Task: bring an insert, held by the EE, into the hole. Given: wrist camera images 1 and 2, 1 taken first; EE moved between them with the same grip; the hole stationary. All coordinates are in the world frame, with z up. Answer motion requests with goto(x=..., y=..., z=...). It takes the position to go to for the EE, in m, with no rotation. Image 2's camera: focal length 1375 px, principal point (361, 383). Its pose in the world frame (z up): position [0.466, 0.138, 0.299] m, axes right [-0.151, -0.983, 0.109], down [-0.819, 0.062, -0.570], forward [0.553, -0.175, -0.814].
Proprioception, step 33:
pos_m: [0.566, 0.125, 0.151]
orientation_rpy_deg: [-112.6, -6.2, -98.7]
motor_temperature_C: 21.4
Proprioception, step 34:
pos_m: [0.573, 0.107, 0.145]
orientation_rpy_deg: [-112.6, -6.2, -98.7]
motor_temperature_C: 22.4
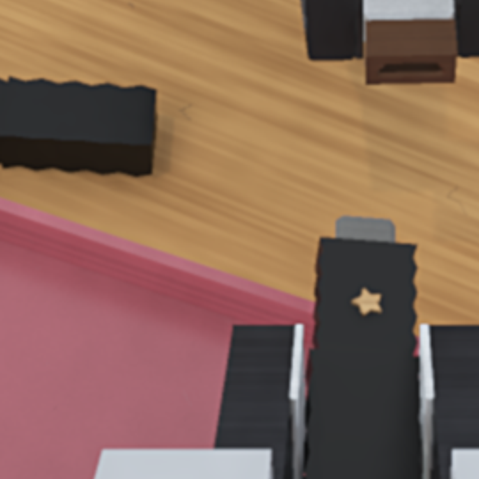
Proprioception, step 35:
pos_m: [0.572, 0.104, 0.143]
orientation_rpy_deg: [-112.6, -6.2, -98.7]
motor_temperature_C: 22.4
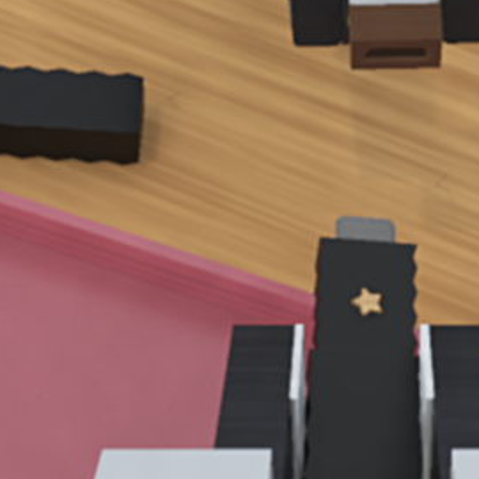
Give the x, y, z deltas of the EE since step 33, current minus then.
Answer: [0.006, -0.021, -0.008]

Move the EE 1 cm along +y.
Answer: goto(x=0.572, y=0.114, z=0.143)

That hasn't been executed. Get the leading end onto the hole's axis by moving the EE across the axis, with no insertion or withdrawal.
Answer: goto(x=0.571, y=0.100, z=0.151)
